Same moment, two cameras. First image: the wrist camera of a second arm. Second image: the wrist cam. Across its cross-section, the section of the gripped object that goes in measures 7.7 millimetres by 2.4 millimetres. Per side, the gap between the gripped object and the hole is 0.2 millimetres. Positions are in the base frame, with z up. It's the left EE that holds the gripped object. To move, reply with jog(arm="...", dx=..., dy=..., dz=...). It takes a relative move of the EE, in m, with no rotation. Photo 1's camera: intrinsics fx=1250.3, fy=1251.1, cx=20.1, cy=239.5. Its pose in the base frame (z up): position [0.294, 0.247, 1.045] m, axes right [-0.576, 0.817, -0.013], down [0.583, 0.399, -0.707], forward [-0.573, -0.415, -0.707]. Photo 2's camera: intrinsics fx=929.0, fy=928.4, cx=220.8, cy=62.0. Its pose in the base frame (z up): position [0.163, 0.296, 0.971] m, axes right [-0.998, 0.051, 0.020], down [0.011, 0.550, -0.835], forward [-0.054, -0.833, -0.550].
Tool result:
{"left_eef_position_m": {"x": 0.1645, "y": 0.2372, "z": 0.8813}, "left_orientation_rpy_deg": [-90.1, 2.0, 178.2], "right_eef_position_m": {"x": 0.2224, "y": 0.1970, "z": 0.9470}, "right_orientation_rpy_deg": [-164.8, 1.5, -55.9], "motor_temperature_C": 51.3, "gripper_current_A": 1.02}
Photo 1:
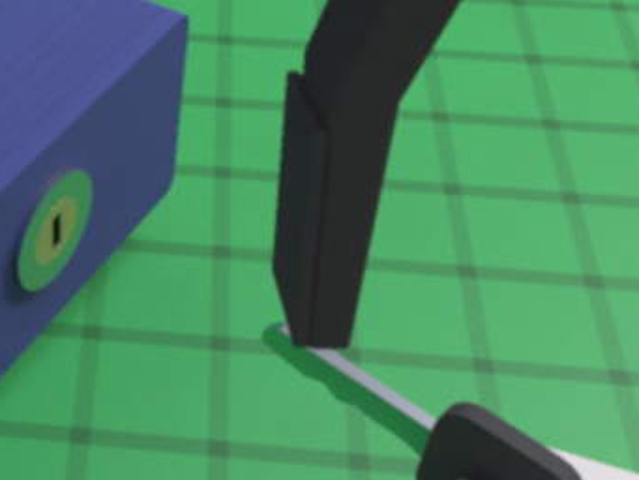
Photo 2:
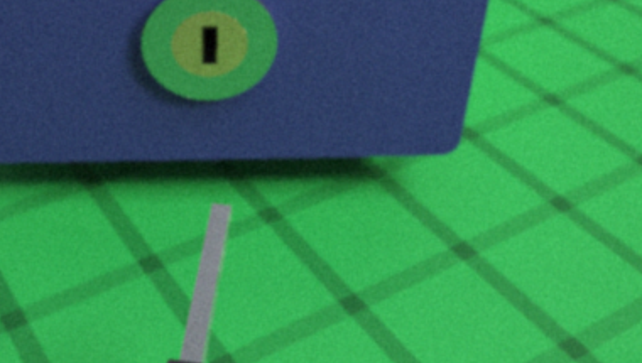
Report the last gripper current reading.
1.02 A
